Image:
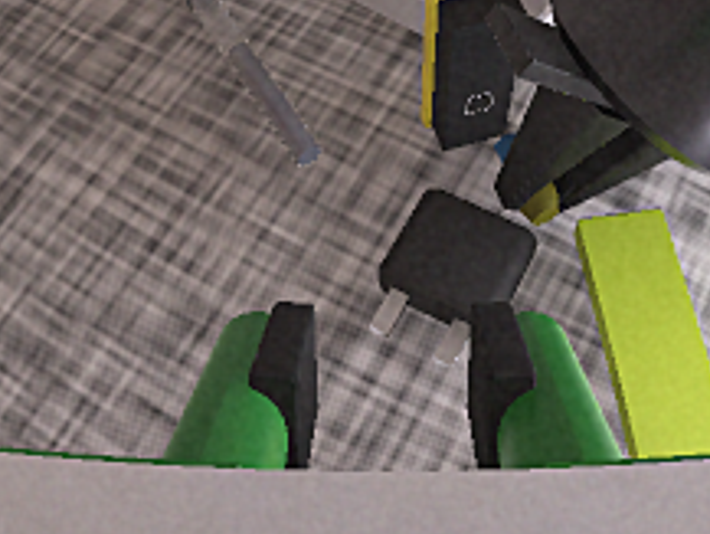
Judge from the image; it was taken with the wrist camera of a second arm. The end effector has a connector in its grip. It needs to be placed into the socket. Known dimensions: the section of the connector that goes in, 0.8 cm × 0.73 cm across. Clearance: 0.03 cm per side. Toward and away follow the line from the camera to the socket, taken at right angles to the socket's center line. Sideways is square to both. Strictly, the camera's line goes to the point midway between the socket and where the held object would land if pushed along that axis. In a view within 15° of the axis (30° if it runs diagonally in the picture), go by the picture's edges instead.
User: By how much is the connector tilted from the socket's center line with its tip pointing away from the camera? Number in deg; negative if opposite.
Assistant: 0

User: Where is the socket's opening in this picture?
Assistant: (478, 103)

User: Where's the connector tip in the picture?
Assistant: (508, 139)

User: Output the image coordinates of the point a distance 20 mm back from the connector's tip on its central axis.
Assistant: (532, 189)

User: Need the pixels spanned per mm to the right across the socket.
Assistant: 3.0

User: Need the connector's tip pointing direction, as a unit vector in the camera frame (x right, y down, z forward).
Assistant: [-0.31, -0.82, 0.49]

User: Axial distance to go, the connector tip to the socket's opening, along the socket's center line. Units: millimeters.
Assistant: 17.2 mm

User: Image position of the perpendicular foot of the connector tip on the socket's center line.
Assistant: (498, 143)

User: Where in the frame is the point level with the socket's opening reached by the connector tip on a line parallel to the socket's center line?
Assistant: (489, 99)
